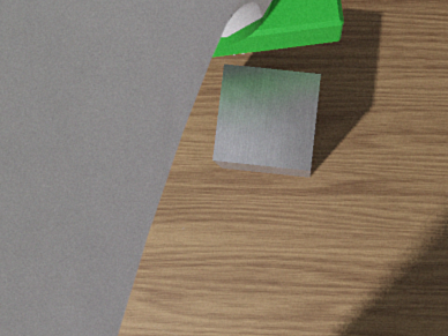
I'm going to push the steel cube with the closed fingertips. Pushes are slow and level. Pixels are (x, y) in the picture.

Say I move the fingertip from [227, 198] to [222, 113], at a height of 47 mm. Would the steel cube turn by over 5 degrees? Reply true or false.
true
